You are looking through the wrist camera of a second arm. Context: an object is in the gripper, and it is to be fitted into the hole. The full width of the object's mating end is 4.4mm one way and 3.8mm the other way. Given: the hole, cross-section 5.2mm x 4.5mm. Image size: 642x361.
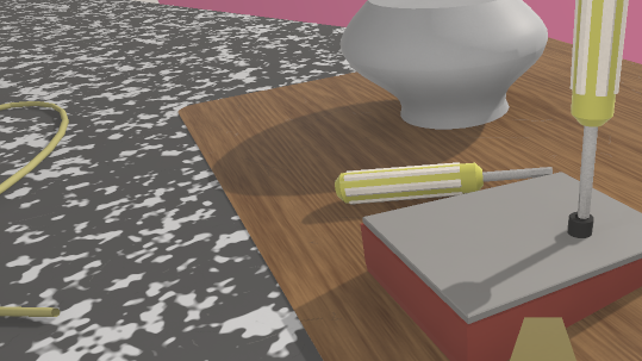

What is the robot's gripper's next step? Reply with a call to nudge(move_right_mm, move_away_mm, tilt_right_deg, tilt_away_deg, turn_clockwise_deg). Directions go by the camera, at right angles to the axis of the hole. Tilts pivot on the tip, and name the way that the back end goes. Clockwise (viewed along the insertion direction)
nudge(-0.6, 0.5, 2, 0, -1)
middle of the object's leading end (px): (583, 216)
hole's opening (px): (581, 216)
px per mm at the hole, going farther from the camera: 1.2
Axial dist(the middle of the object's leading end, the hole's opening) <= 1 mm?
yes
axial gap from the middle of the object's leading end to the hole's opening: 0.2 mm
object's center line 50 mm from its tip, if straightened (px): (601, 64)
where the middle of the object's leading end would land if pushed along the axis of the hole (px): (583, 217)
